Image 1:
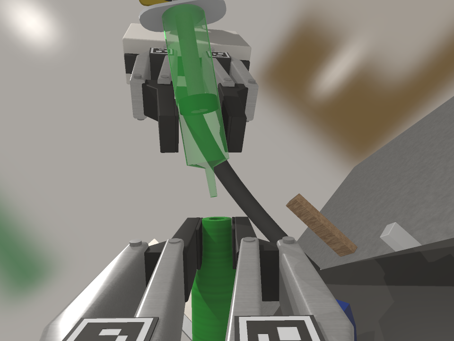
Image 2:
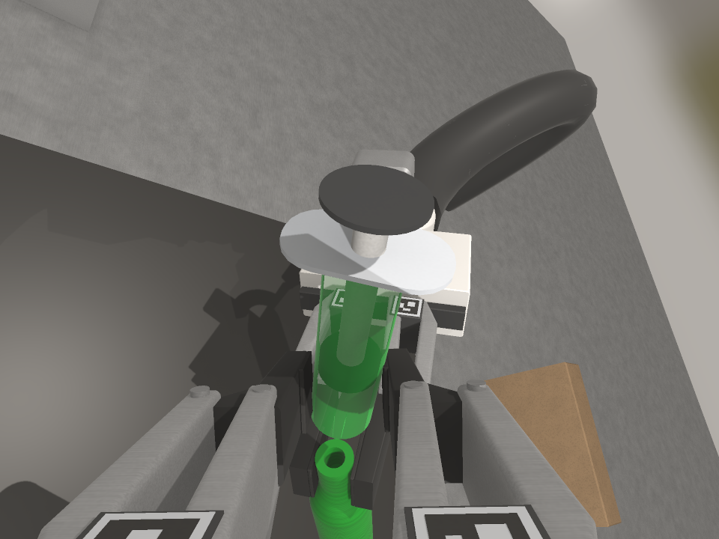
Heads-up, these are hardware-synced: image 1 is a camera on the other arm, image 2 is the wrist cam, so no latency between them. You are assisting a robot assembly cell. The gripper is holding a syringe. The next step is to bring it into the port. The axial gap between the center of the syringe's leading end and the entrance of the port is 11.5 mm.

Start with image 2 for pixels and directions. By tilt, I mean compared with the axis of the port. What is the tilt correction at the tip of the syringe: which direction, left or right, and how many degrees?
Right, 9°

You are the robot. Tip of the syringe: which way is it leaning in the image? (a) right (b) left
b

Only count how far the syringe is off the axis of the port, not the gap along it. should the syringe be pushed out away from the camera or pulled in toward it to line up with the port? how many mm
pulled in toward the camera, 3 mm

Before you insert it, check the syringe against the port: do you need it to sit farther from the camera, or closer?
Closer
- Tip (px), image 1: (213, 196)
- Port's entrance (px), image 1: (216, 218)
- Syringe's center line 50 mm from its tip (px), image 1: (197, 98)
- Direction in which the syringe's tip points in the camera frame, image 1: [0.17, 0.99, 0.02]
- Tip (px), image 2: (337, 435)
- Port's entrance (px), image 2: (334, 457)
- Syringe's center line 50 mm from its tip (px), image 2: (350, 353)
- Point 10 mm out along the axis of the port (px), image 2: (332, 445)
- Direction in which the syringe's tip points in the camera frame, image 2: [-0.11, 0.74, 0.66]
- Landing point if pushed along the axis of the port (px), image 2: (339, 449)
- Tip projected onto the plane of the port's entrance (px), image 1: (214, 219)

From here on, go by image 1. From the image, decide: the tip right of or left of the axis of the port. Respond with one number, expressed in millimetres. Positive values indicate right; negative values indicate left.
-1

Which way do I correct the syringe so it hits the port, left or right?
right
